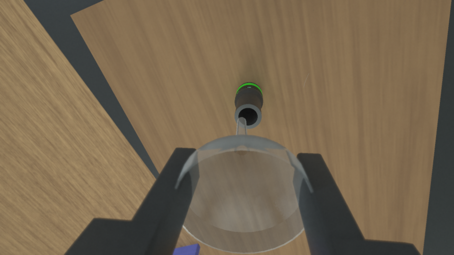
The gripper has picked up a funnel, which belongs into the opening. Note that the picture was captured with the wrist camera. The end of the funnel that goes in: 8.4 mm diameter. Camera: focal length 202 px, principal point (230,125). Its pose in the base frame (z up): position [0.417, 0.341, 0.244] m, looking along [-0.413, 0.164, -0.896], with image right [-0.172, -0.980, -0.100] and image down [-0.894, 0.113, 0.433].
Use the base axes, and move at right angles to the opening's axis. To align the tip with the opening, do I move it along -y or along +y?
-y

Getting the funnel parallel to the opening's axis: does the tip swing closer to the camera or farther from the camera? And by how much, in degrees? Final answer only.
1° closer

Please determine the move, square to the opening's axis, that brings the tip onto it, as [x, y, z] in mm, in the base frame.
[-4.9, -3.9, 0.0]

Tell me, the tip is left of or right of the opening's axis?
Left

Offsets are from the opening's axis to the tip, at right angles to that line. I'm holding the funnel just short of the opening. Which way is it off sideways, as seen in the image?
Left.

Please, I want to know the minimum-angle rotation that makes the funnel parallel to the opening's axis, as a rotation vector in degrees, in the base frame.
[-3, -1, 0]

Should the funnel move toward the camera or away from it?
away

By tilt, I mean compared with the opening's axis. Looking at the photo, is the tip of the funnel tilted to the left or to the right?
To the left.

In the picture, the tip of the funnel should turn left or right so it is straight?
right
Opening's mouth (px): (248,116)
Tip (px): (241,121)
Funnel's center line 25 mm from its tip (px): (241,136)
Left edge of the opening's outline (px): (238,116)
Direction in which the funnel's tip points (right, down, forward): [0.05, -0.41, 0.91]
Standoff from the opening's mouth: 18.5 mm
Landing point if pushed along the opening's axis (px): (242,112)
